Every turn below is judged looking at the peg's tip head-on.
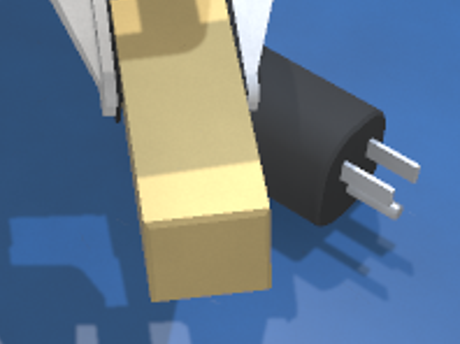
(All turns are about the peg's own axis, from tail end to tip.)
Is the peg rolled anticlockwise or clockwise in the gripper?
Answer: anticlockwise
